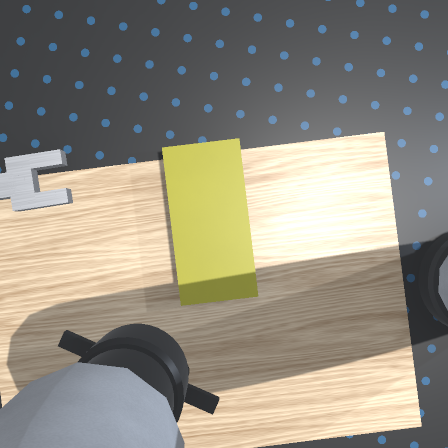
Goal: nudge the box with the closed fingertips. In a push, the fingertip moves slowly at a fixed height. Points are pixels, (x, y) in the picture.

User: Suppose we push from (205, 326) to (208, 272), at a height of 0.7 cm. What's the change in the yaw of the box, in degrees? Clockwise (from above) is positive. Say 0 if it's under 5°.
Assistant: 0
